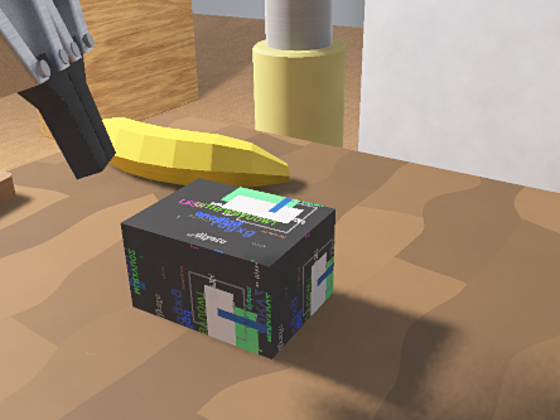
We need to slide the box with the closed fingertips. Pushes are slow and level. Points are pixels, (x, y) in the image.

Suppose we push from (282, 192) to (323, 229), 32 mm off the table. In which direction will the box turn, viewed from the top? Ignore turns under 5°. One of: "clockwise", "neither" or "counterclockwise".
clockwise
